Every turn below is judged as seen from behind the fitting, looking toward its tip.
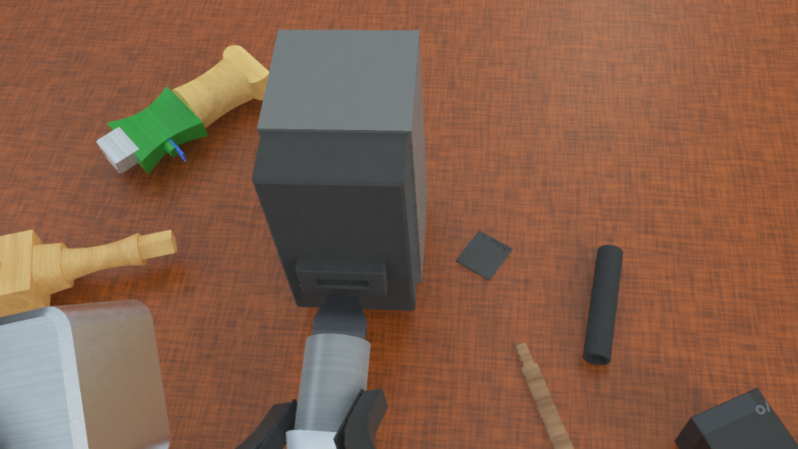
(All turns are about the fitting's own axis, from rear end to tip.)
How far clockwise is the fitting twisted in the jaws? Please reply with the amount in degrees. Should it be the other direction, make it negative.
20
